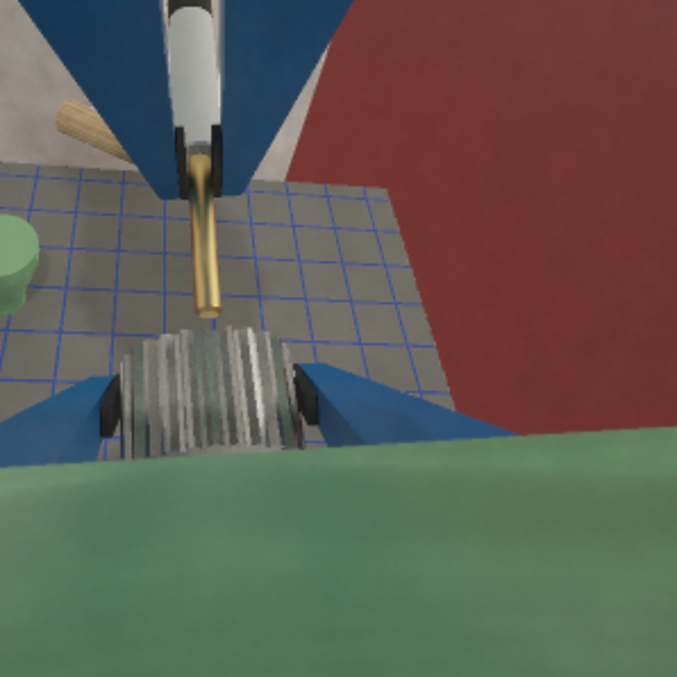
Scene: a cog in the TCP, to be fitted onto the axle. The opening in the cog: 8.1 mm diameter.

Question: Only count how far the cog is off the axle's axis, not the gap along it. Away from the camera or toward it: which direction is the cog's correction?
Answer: Away from the camera.

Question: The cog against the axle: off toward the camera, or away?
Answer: toward the camera

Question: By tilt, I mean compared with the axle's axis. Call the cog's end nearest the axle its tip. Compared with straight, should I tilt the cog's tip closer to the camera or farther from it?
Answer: Closer to the camera.

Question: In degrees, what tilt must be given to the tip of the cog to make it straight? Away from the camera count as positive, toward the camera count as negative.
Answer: -3°

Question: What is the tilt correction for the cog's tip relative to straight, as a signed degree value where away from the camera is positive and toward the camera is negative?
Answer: -3°

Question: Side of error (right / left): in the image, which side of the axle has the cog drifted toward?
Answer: Left

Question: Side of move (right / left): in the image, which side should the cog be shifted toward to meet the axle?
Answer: Right
